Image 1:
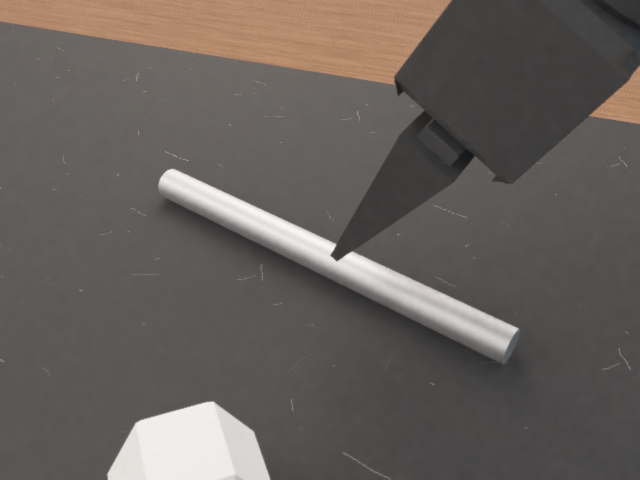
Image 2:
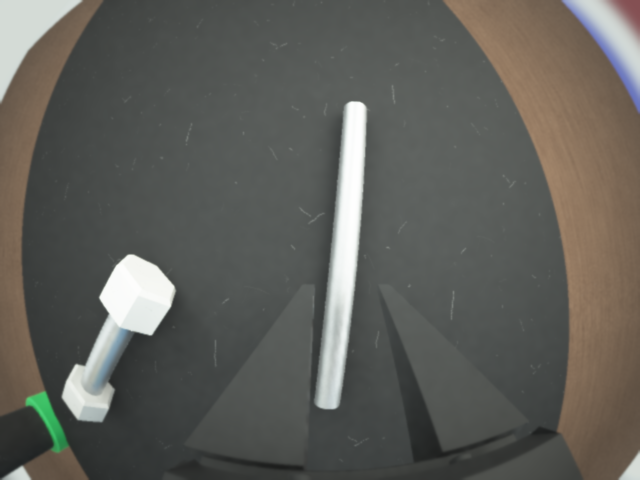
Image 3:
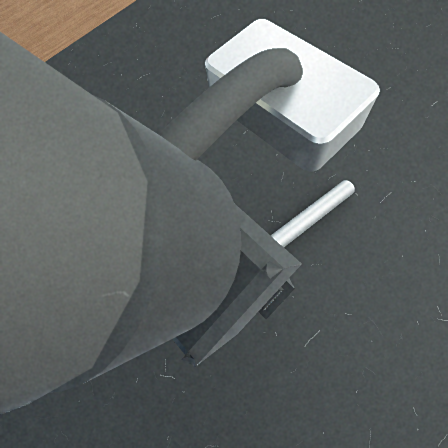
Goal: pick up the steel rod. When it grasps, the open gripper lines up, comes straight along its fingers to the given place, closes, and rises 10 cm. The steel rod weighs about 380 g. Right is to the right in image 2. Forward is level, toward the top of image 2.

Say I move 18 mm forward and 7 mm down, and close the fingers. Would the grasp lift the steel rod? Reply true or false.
false

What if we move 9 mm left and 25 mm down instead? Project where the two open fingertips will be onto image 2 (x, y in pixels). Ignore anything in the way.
(301, 284) and (354, 284)

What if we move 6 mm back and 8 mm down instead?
(314, 297) and (374, 297)

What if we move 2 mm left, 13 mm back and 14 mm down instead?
(311, 306) and (369, 306)

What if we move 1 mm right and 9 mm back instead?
(315, 303) and (378, 303)
